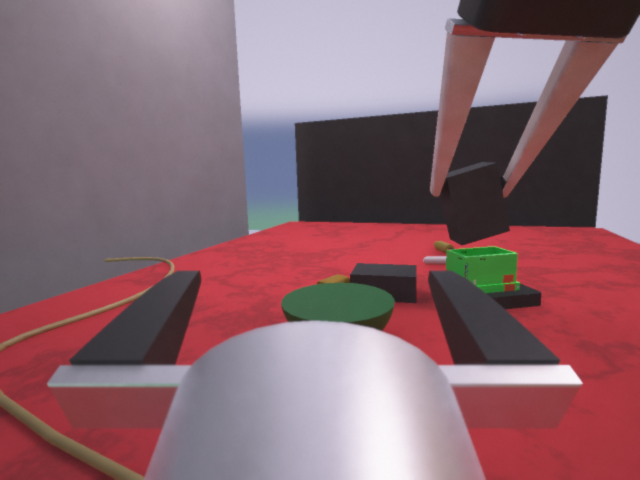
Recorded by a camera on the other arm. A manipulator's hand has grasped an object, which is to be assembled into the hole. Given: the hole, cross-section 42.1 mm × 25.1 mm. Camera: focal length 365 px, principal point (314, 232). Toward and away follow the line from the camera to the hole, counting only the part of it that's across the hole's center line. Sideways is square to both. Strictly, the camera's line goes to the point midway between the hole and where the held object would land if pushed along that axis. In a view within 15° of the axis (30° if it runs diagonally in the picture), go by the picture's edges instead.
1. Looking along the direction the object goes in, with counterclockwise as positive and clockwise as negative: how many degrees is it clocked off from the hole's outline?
-6°

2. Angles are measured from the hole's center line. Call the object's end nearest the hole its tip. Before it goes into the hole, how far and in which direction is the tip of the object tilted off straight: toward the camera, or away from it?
9° away from the camera

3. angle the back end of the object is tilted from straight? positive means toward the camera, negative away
+9°

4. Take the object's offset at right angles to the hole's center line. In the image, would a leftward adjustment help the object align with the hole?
No

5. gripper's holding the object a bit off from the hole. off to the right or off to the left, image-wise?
to the left

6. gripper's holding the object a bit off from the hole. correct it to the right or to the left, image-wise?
to the right

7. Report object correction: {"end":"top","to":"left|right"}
{"end":"top","to":"right"}

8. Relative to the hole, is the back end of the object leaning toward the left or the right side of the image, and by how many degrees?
Toward the left side, 12 degrees
